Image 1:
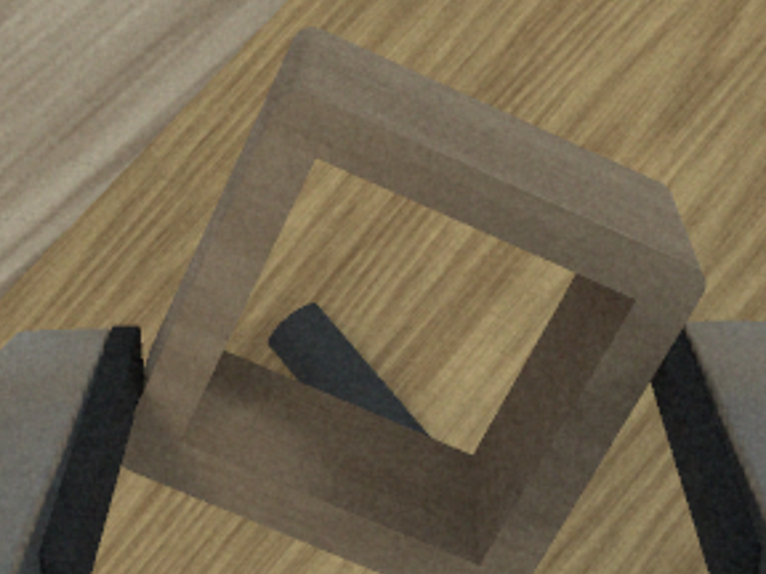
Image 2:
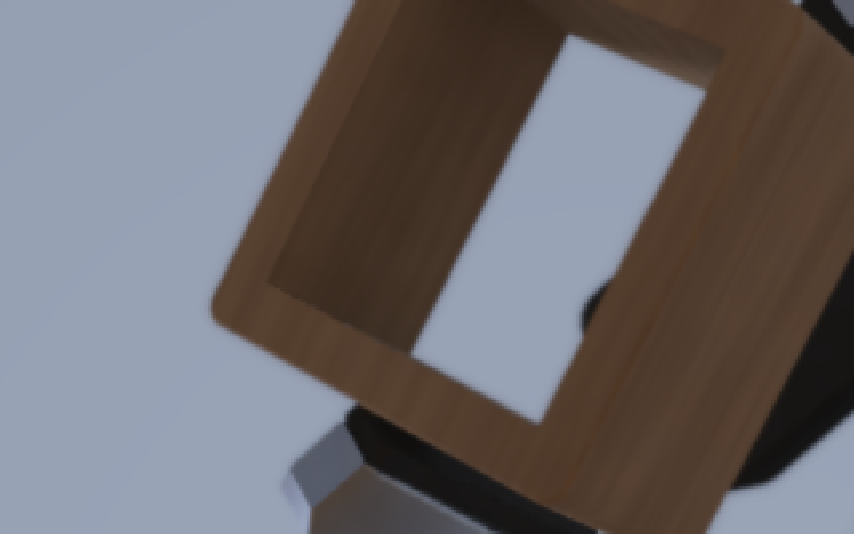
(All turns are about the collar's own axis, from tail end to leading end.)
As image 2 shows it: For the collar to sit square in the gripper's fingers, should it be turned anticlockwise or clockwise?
Clockwise
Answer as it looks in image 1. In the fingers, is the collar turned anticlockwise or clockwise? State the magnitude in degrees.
Clockwise, 26.0°
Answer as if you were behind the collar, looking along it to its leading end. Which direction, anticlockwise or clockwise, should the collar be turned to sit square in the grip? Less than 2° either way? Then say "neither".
Anticlockwise
